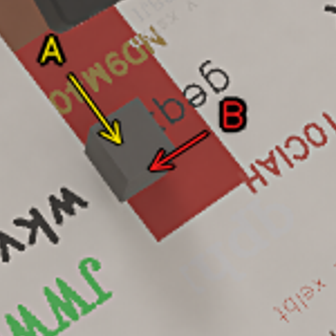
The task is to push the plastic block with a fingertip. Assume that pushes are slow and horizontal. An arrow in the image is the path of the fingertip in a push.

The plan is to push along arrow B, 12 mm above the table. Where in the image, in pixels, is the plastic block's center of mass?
[129, 151]

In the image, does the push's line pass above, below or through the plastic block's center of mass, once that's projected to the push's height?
Below it

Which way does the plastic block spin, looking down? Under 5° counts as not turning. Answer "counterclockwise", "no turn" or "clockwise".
clockwise
